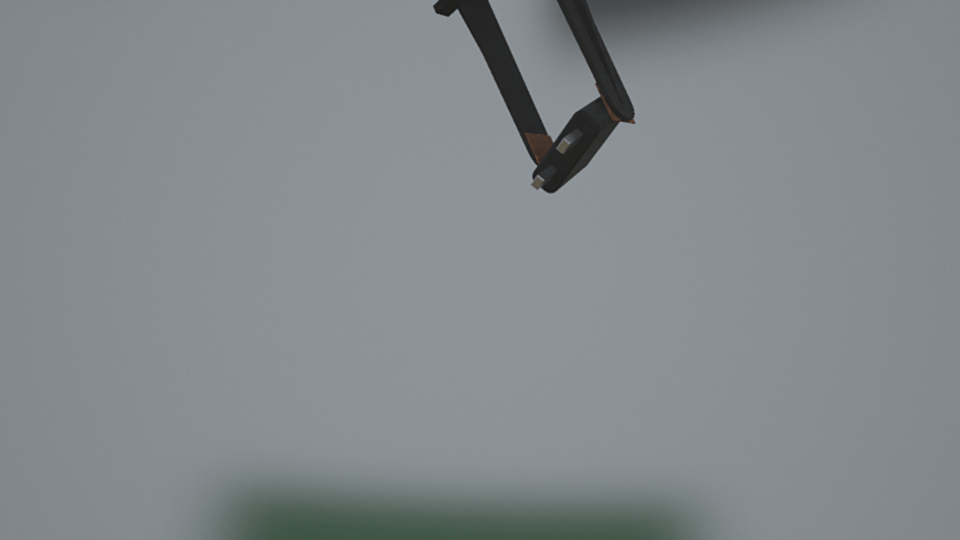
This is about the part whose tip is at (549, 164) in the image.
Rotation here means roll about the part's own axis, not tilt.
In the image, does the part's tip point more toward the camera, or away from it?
toward

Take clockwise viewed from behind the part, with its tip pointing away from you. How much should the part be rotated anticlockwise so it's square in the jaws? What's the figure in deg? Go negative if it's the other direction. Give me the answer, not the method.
19

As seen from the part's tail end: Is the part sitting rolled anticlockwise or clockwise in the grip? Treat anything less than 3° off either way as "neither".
clockwise
